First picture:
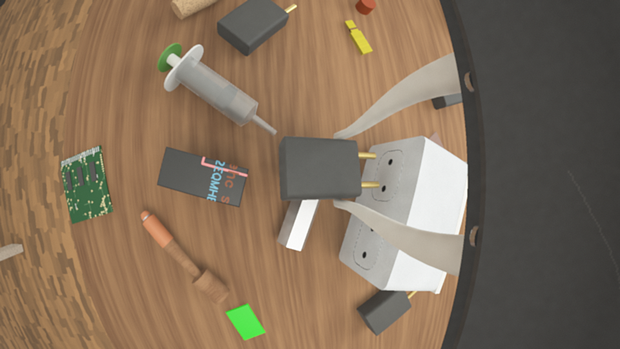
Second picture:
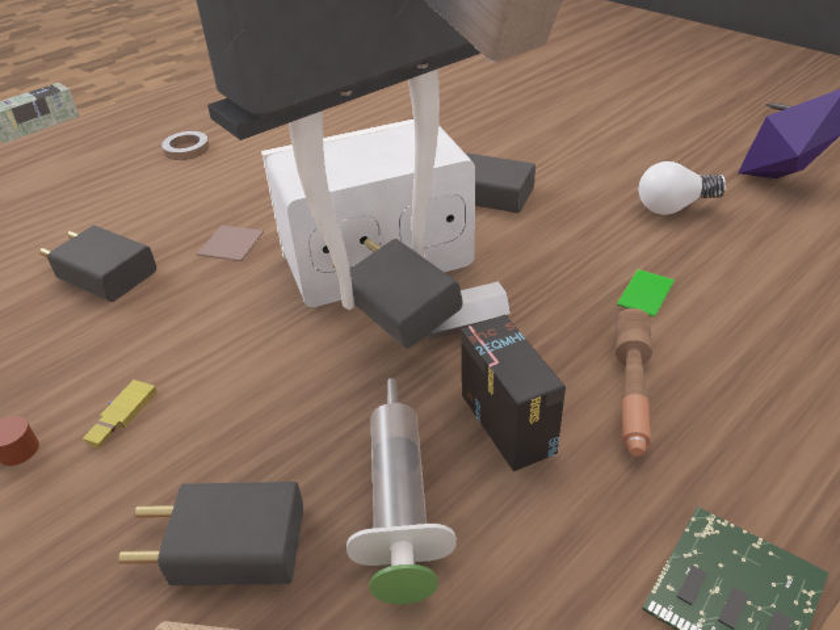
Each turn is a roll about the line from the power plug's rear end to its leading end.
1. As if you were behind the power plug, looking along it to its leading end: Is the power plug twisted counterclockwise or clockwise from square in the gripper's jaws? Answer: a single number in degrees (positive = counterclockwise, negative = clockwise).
+11
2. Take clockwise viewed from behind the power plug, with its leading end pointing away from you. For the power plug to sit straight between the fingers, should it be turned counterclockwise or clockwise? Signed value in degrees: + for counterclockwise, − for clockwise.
-11
